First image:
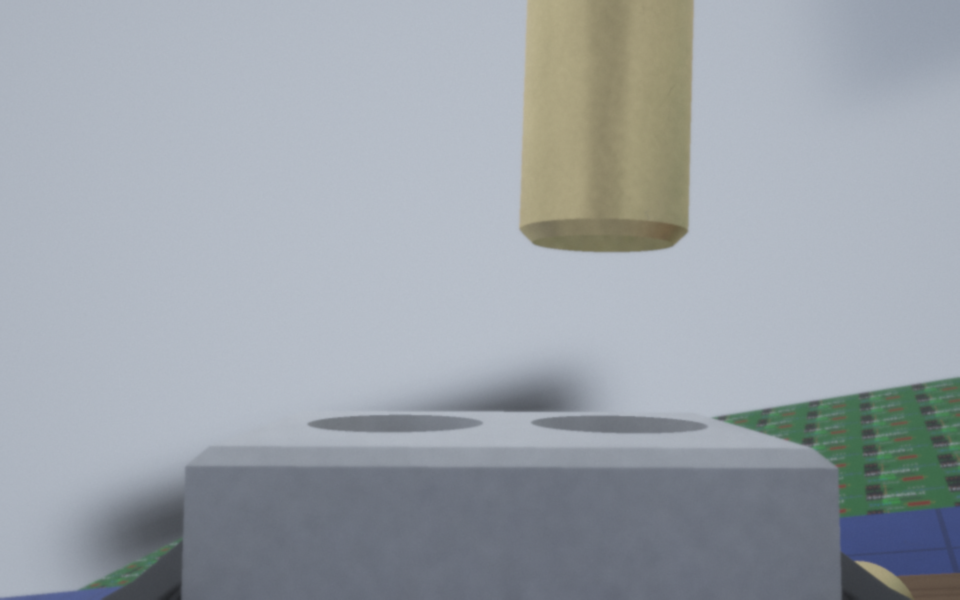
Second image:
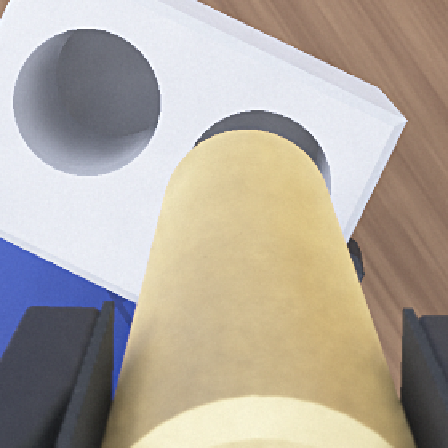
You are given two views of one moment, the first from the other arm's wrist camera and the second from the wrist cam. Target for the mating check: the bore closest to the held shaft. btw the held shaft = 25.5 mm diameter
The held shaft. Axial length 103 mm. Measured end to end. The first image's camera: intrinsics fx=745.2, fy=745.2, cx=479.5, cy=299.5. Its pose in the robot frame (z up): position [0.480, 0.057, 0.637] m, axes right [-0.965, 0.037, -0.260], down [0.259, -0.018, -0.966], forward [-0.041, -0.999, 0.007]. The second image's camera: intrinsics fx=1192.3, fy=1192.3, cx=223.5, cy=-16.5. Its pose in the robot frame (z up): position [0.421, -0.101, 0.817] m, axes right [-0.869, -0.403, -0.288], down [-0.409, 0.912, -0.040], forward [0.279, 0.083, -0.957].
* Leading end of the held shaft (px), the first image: (602, 244)
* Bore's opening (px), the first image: (617, 423)
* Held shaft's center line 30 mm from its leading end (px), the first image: (607, 51)
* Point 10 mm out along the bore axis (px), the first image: (617, 356)
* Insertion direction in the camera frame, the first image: [0.00, 1.00, -0.06]
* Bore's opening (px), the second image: (257, 184)
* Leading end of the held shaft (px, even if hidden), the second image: (246, 209)
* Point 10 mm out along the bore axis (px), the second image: (256, 196)
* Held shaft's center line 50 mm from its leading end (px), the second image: (251, 322)
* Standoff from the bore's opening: 27.0 mm
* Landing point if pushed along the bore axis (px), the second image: (247, 176)
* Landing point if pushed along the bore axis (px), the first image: (603, 422)
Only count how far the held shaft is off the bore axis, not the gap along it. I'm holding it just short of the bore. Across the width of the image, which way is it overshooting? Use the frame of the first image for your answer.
To the left.
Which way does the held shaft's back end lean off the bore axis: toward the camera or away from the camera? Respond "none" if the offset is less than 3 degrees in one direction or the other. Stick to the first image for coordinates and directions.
none
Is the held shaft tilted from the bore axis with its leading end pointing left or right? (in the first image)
Left
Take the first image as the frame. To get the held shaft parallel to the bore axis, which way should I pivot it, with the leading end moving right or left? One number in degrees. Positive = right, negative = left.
2
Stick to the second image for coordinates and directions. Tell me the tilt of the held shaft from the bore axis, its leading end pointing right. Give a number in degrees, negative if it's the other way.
-1
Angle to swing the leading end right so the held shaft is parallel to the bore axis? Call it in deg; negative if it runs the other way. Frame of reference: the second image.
1
